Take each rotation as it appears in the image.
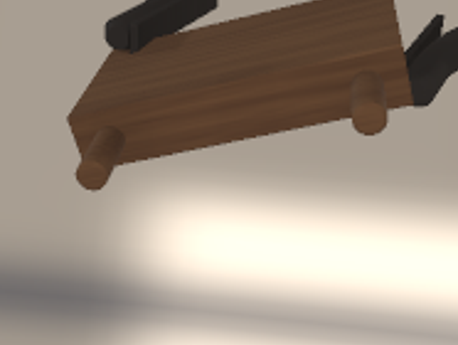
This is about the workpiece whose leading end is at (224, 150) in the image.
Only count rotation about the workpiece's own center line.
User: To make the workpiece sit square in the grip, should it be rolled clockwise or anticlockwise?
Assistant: clockwise

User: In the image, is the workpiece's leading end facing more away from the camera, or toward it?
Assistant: toward
